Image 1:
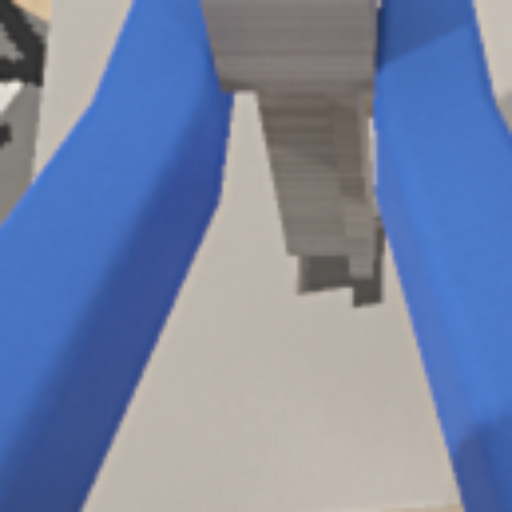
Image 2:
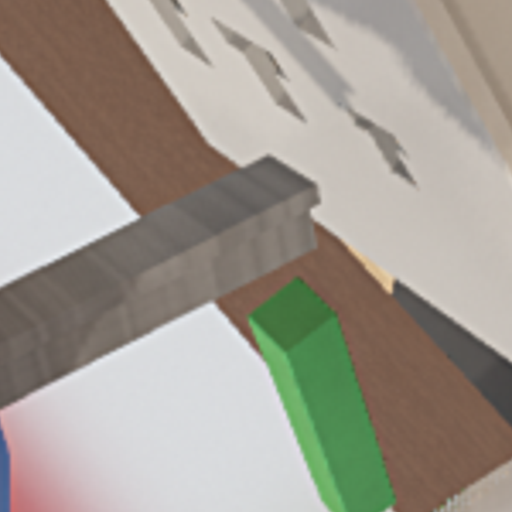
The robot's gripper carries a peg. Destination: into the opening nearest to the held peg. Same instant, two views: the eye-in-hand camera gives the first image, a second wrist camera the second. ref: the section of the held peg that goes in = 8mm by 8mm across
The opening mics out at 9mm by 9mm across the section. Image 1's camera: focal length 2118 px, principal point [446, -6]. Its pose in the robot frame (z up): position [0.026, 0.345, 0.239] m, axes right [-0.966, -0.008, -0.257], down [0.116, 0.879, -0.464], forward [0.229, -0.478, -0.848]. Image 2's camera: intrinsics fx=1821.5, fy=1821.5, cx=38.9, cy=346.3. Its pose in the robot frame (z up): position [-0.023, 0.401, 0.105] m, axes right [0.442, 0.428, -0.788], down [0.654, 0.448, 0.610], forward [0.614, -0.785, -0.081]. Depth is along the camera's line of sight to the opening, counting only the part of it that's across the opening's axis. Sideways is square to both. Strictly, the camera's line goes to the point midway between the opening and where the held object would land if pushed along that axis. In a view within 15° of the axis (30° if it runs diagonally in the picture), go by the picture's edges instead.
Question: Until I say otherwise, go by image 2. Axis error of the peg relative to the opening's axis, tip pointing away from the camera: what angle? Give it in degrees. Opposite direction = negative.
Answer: 15.5
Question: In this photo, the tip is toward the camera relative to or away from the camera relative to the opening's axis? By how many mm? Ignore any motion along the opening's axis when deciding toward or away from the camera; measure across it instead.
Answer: Toward, 3.5 mm
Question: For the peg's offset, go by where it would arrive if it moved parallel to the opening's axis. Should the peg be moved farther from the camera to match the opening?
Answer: Yes
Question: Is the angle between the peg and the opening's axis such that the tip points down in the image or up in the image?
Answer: Down
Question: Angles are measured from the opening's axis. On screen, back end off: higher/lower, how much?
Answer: Higher, 14.4°
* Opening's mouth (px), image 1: [340, 264]
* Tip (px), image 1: [331, 237]
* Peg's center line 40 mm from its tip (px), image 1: [306, 58]
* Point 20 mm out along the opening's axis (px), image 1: [252, 189]
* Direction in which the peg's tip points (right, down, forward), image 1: [0.00, 0.45, 0.89]
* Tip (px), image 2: [299, 204]
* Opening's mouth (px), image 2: [385, 150]
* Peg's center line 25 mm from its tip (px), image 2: [72, 319]
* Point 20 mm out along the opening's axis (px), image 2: [232, 290]
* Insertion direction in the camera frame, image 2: [0.74, -0.68, 0.02]
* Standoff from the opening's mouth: 10.3 mm
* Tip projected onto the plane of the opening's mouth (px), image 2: [379, 131]
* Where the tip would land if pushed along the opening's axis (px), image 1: [373, 274]
